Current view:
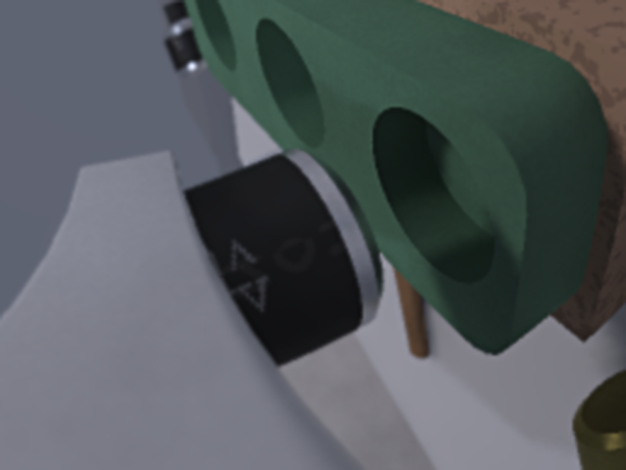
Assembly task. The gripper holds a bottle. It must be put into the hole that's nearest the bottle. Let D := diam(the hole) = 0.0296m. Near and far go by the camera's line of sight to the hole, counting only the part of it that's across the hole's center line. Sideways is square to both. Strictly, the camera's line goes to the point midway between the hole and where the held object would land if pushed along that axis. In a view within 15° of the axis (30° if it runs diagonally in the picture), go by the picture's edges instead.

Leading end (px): (338, 231)
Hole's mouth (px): (427, 198)
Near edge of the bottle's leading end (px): (365, 215)
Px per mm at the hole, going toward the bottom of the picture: 6.6
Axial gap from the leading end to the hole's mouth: 15.0 mm
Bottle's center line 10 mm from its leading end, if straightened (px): (269, 265)
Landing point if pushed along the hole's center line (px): (430, 178)
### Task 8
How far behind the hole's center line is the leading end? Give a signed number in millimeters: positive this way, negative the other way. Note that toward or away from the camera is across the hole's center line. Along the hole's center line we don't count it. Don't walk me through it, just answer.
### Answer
-4.0
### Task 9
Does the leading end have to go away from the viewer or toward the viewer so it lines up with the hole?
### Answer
Away
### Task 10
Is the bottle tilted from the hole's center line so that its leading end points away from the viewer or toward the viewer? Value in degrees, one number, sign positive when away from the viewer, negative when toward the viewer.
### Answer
2
